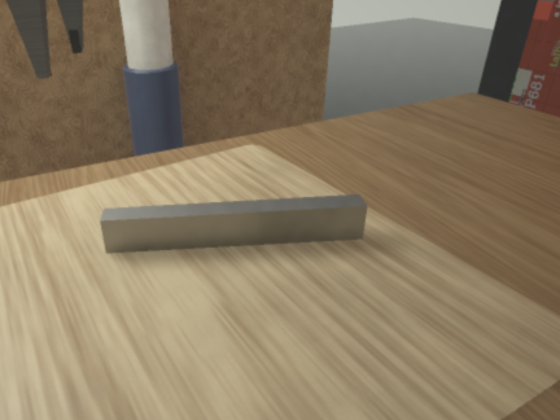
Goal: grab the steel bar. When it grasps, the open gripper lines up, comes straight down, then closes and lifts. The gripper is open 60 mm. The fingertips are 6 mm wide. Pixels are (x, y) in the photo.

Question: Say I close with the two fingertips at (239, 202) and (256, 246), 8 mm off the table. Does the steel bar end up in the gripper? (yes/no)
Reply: yes
